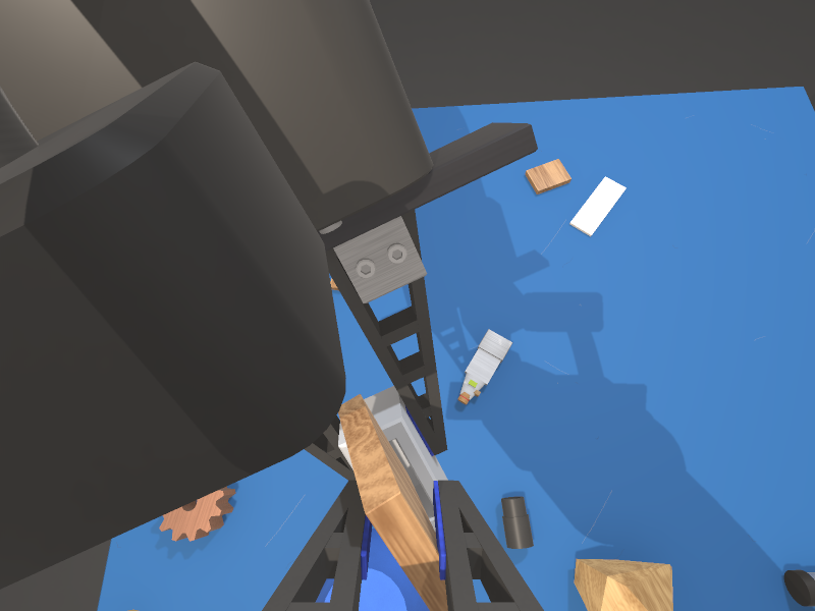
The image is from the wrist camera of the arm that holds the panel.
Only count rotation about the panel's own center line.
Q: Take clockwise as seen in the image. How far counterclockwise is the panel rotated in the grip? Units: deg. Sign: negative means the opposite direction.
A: 26.7

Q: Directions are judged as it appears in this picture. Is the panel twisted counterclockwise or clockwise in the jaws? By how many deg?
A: 26.7 degrees counterclockwise
